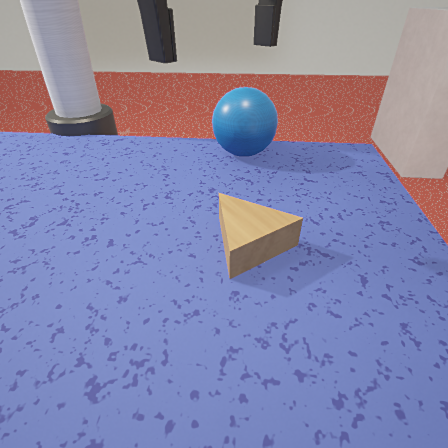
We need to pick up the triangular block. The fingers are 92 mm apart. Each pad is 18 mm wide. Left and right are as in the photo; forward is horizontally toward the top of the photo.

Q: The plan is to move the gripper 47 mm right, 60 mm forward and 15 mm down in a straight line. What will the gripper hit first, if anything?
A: Nothing
